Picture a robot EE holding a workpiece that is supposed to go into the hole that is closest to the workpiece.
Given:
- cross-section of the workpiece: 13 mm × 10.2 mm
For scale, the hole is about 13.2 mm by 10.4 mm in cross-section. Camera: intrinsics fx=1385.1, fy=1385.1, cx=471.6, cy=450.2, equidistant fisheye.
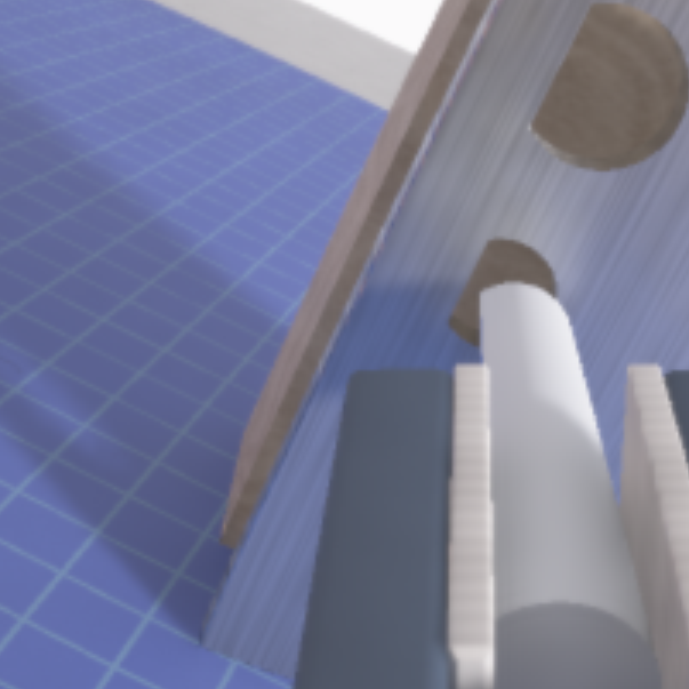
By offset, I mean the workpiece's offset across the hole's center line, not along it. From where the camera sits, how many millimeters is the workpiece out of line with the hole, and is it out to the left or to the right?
0.7 mm, to the right

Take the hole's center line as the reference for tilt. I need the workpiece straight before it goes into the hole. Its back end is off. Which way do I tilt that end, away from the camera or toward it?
Away from the camera.

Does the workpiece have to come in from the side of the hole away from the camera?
Yes

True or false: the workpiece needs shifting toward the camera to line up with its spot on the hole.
True

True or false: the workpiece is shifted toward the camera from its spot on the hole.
False

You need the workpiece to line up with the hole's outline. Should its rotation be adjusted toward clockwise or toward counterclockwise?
It should be adjusted toward clockwise.

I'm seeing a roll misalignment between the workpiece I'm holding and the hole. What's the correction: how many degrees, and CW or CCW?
25.4° CW
